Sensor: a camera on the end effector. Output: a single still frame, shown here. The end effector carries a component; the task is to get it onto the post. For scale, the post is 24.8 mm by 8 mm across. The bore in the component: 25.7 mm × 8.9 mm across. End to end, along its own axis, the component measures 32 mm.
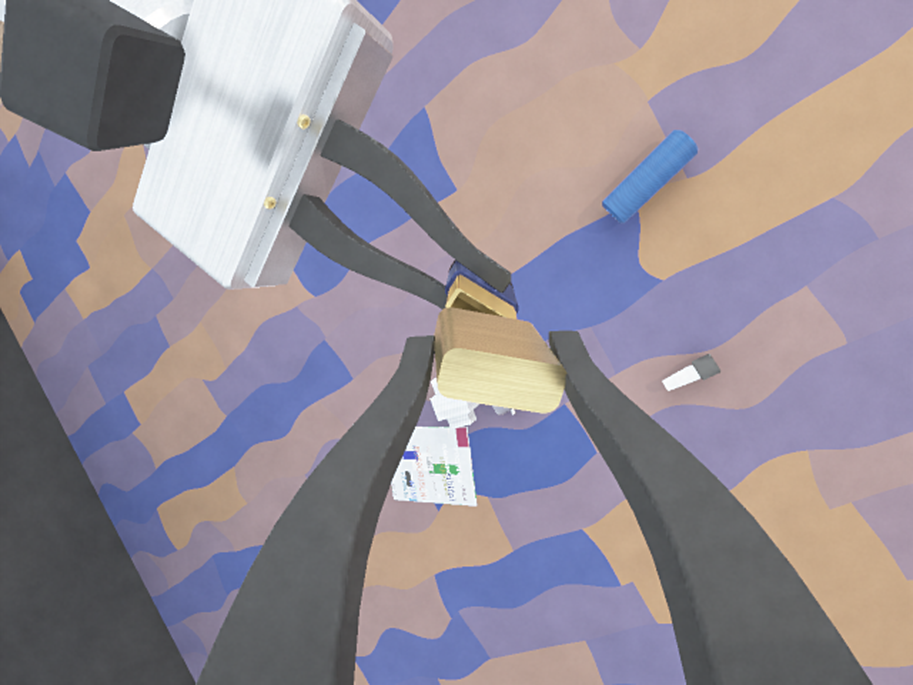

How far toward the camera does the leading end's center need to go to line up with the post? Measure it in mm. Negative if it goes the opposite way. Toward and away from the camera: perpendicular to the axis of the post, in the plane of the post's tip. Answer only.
+0.1

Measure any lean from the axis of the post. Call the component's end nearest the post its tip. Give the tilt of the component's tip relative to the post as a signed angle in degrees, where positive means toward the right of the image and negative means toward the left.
-7°

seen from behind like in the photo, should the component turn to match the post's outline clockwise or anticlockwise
clockwise

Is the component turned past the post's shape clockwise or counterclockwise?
counterclockwise

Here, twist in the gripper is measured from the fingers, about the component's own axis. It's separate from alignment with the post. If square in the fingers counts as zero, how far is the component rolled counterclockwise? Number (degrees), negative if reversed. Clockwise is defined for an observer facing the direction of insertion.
-15

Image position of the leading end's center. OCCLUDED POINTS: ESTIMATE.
(484, 334)

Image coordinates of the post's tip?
(482, 316)

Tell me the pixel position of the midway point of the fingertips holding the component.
(491, 338)

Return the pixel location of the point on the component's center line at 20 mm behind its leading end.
(494, 360)

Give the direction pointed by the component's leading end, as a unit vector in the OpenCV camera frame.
[-0.07, -0.36, 0.93]

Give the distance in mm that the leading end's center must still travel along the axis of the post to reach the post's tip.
16.3 mm

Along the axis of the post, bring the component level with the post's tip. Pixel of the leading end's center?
(483, 316)

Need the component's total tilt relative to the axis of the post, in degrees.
7
